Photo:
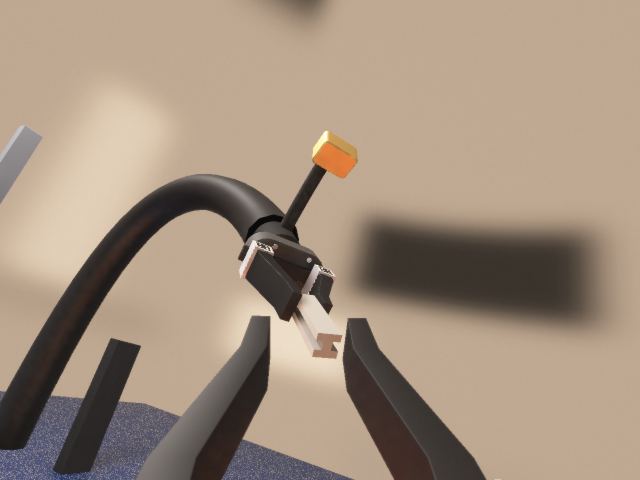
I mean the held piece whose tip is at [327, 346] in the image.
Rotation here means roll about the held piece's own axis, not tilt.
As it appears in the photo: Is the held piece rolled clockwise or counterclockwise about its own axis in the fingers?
counterclockwise

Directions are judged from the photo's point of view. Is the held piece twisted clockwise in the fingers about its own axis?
no

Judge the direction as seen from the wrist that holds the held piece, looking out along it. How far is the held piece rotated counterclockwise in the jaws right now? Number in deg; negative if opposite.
-12.0

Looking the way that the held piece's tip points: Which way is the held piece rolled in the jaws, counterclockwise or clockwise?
clockwise
